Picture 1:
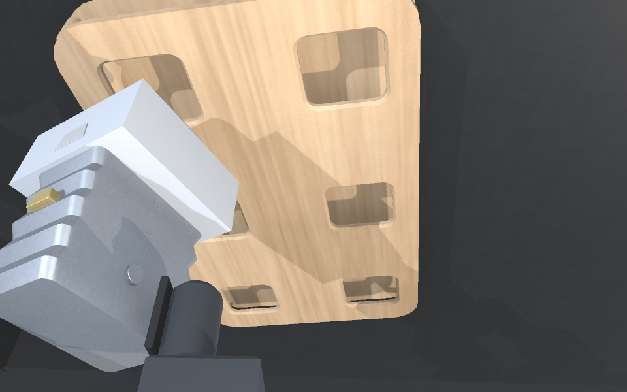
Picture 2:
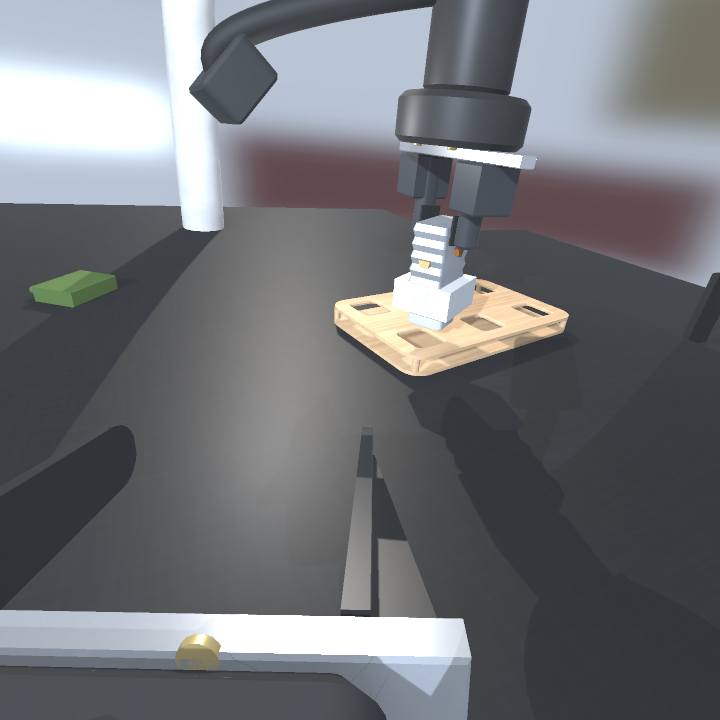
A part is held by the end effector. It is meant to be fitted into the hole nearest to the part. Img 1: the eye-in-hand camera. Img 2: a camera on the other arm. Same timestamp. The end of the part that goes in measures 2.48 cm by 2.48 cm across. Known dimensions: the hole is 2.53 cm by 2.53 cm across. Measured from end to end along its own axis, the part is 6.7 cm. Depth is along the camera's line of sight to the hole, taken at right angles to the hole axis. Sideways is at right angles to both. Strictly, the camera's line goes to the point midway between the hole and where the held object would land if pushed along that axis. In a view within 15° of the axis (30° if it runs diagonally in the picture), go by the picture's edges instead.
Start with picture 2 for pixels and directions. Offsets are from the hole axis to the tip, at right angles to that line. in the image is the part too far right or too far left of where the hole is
too far right

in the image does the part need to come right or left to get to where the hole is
left

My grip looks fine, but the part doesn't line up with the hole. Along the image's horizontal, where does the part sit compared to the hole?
To the right of it.

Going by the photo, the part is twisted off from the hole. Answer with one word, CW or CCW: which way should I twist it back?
CW

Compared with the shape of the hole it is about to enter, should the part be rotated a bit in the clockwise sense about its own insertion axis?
Yes

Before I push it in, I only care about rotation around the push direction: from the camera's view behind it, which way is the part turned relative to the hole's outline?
Counterclockwise

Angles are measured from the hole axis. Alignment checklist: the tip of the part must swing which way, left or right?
left

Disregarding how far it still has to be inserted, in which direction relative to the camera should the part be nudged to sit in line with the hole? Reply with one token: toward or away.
toward

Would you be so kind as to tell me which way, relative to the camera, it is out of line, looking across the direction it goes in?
Away from the camera

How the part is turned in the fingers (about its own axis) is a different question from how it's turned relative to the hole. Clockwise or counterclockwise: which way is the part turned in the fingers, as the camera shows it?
counterclockwise

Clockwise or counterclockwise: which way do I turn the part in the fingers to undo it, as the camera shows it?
clockwise
